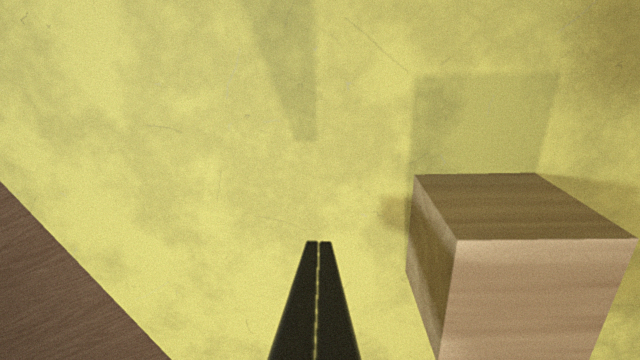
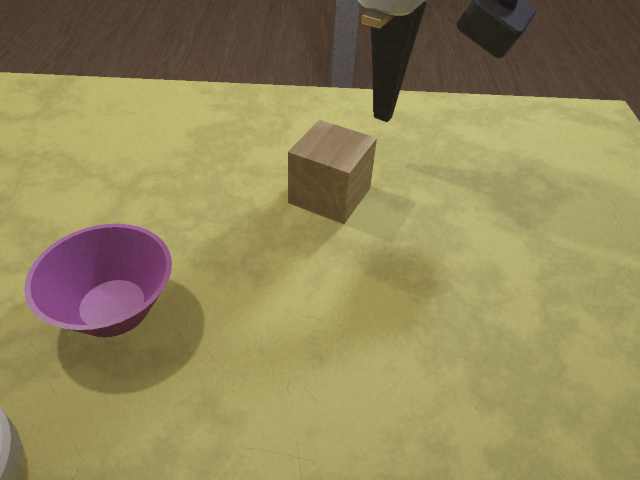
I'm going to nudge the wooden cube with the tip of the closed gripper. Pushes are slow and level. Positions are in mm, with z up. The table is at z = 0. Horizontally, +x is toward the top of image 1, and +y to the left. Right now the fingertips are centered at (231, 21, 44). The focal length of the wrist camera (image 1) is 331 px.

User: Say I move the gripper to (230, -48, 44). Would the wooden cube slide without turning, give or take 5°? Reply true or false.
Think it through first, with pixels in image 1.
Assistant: The push goes from (318, 256) to (526, 259).
In image 1, it goes mostly right.
The center of mass is at (491, 259). Projected to the push's height, it's at (513, 289).
The push's line passes above the center of mass.
Pushing right, above the center of mass, turns it clockwise.
Answer: false

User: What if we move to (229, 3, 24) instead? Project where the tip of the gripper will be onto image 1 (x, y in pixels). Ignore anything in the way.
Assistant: (367, 229)

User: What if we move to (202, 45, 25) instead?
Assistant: (264, 286)

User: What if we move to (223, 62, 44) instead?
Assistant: (200, 273)
